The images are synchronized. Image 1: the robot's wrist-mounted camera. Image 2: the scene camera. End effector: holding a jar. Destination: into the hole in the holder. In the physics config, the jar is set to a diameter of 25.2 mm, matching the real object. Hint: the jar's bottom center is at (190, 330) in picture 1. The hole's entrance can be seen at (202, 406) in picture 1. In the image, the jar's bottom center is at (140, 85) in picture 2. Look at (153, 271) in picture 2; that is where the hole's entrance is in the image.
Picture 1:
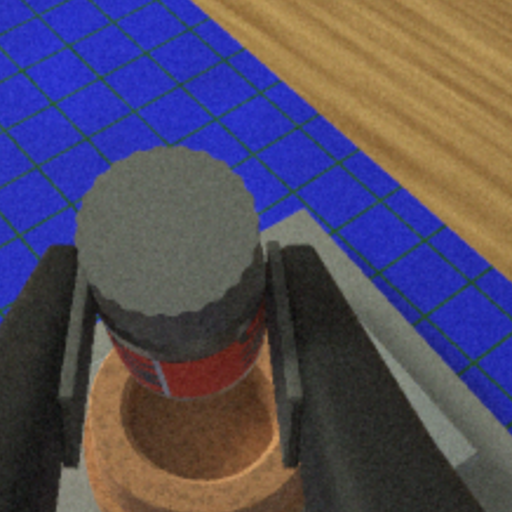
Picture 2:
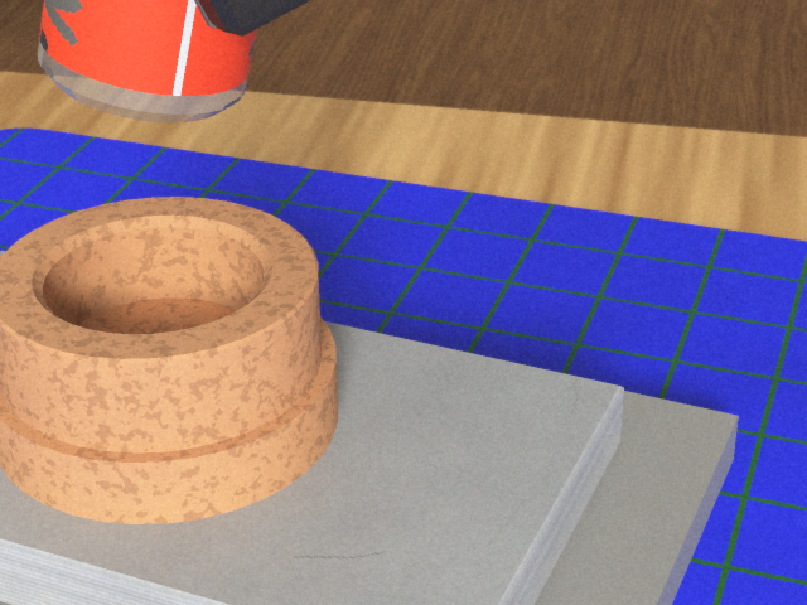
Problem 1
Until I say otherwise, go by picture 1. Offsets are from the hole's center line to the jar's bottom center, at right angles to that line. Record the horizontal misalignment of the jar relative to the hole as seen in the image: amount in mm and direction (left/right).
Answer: 3 mm left

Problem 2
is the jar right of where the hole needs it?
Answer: no

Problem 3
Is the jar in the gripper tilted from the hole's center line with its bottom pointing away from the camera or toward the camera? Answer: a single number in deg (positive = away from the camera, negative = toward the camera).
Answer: 12

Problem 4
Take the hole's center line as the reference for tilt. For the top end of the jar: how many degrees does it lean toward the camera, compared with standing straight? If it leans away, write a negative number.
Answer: +12°

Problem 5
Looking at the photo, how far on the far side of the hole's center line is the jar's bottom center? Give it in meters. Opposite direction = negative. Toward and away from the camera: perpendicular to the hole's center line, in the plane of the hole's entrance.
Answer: 0.000

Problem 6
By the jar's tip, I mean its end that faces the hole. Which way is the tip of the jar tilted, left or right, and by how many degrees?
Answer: Right, 4 degrees

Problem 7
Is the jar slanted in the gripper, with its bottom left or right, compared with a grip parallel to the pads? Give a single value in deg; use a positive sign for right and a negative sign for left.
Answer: 5
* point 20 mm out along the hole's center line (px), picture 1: (204, 354)
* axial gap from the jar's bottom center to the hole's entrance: 0.027 m
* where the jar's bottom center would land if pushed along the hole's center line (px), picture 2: (158, 280)
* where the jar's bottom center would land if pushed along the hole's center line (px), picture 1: (189, 404)

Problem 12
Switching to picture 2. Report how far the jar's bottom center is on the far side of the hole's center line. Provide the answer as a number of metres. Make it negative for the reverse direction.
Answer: -0.002

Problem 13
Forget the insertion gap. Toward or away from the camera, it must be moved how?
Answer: Away from the camera
